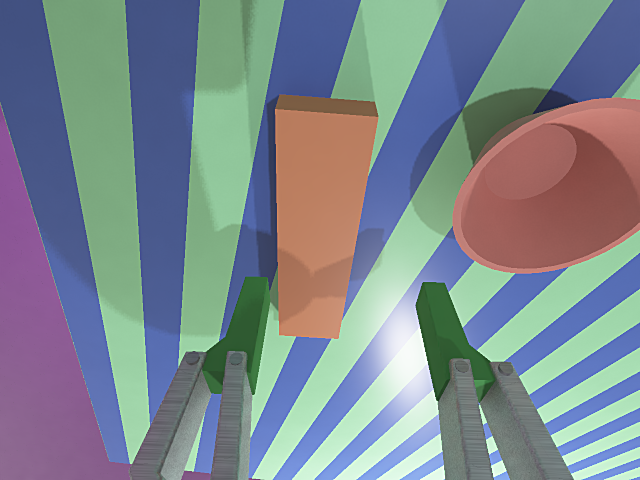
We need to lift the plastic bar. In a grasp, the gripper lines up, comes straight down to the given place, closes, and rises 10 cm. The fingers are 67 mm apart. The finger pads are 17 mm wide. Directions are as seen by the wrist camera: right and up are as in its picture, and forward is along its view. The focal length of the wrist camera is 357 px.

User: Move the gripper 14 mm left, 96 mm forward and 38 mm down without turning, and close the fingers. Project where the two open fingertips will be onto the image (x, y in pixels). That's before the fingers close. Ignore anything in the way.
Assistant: (268, 323) and (361, 326)

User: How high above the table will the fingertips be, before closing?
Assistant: 8 mm

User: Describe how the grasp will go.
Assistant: It's held firmly, and lifts cleanly.

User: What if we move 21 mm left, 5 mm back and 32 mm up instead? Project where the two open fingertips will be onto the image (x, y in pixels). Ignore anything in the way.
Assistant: (219, 217) and (373, 222)

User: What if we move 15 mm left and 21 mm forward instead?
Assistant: (245, 284) and (377, 289)

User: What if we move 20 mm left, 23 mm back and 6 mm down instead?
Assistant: (209, 314) and (384, 319)

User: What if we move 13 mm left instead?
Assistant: (239, 289) and (388, 294)
